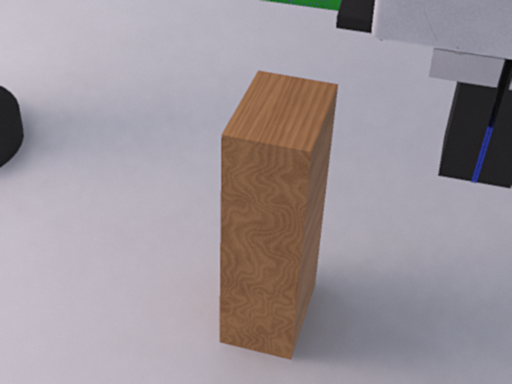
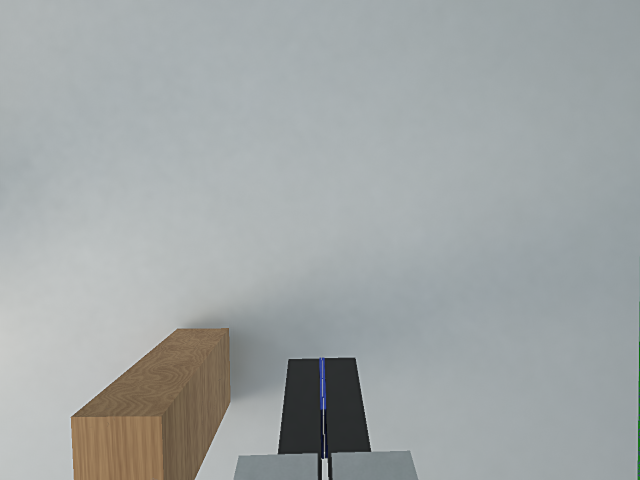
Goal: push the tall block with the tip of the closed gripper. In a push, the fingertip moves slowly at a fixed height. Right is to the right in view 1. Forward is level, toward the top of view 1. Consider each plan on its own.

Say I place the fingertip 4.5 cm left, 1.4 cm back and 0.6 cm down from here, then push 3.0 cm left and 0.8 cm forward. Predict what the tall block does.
It starts to tip over.

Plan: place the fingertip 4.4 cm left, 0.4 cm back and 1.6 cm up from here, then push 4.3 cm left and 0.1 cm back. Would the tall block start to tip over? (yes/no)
yes
